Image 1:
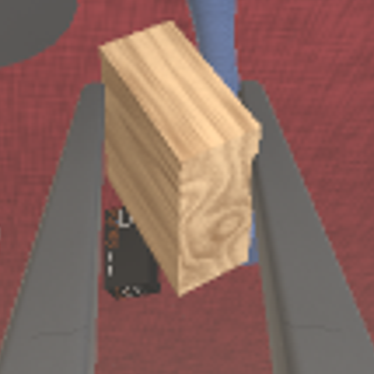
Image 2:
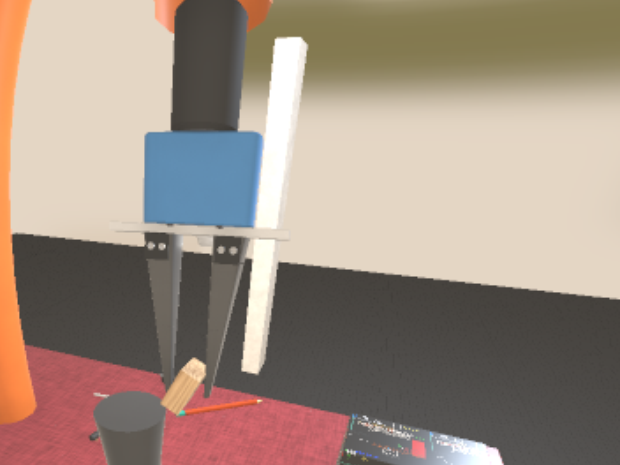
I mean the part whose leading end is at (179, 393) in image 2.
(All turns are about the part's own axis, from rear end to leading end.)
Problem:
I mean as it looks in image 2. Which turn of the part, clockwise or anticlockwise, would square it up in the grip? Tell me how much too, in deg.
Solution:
27 deg anticlockwise
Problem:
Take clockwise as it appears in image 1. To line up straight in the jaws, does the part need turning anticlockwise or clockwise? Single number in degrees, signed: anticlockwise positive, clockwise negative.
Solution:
-27
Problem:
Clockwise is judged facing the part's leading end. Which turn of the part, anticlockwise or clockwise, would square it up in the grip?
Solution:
anticlockwise
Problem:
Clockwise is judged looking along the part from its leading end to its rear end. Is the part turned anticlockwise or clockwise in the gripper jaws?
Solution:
clockwise
